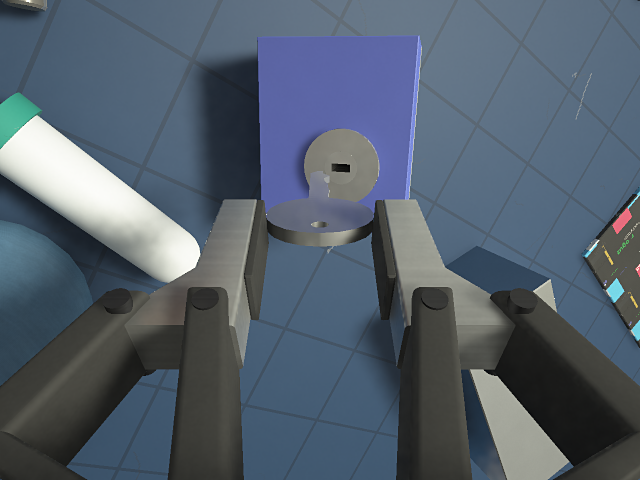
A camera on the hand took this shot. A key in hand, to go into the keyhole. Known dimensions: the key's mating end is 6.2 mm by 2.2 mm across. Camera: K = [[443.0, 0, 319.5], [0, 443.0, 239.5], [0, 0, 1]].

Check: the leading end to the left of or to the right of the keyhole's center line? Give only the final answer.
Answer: Left
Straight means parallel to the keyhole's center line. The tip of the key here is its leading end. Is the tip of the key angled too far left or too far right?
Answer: Too far left
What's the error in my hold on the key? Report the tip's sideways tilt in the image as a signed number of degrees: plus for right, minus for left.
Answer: -13°
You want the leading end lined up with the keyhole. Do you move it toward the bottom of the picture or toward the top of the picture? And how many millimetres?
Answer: Down, 0.1 mm
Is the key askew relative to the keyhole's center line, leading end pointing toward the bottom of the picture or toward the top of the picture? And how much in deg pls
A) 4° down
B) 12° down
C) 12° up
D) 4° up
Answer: D
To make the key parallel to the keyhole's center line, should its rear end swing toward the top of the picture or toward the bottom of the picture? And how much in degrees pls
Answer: Up, 4°
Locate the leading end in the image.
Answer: (319, 174)
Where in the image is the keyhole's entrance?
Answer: (340, 167)
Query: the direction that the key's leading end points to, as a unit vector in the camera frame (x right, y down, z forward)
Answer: [0.00, -0.38, 0.92]
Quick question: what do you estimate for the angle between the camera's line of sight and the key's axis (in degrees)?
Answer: 14°
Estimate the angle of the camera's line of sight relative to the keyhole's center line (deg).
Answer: 14°
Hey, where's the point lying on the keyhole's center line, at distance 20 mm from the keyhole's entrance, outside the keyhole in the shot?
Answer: (329, 177)
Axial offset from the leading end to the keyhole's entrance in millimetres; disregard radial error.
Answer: Unclear when looking along the axis: roughly 6 to 24 mm. A side view would settle it.
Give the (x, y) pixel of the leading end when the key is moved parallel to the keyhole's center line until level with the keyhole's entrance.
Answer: (329, 167)
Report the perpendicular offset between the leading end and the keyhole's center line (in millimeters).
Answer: 4.2 mm
